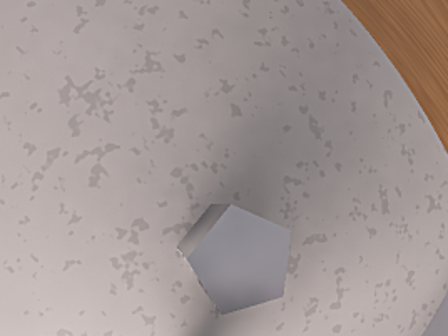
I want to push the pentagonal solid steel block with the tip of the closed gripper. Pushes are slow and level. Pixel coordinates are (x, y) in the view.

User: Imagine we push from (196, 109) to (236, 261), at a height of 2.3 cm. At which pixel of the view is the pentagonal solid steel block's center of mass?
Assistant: (231, 254)

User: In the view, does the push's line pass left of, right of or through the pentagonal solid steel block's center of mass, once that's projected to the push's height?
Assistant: Through it

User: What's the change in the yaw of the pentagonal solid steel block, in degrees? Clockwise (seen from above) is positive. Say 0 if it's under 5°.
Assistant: 0
